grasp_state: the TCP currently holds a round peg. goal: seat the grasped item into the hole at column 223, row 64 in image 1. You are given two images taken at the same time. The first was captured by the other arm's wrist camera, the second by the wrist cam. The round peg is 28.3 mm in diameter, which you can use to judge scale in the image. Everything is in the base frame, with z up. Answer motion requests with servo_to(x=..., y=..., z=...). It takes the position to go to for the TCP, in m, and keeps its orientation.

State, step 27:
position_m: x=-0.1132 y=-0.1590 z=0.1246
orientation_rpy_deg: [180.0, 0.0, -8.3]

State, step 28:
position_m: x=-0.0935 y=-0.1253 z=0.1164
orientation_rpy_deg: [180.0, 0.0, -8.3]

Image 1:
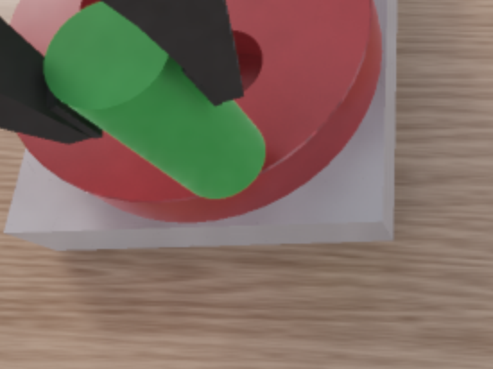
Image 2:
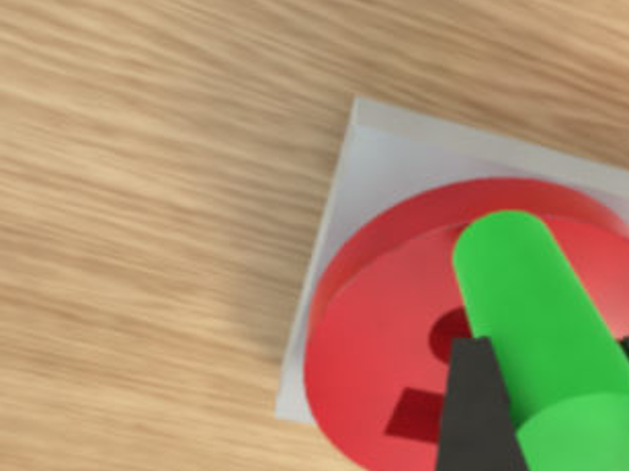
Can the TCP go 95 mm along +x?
servo_to(x=0.0015, y=-0.1253, z=0.1164)

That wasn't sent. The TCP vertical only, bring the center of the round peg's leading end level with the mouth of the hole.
servo_to(x=-0.0935, y=-0.1253, z=0.1050)

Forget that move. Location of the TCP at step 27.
x=-0.1132 y=-0.1590 z=0.1246

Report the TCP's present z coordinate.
0.1164 m
